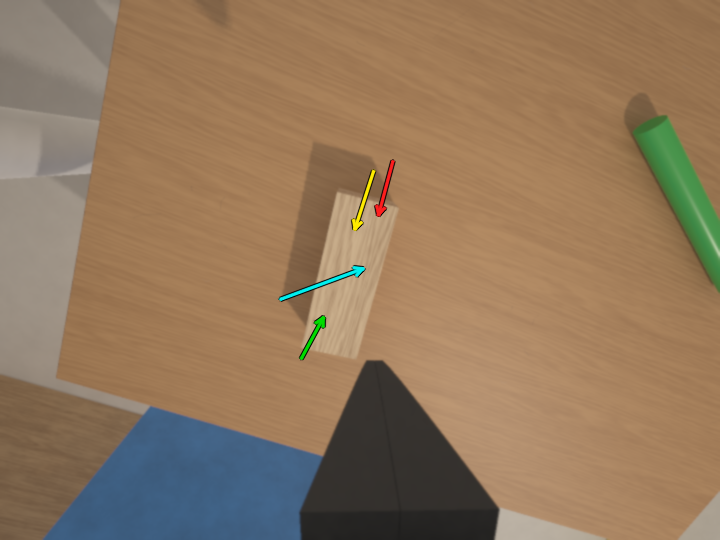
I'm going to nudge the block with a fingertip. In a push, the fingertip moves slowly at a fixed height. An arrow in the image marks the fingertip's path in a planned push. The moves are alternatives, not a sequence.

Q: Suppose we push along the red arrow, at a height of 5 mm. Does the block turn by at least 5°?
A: No

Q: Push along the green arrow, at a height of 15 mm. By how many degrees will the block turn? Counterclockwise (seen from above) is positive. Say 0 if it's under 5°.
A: 0

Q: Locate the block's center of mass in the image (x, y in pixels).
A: (347, 274)
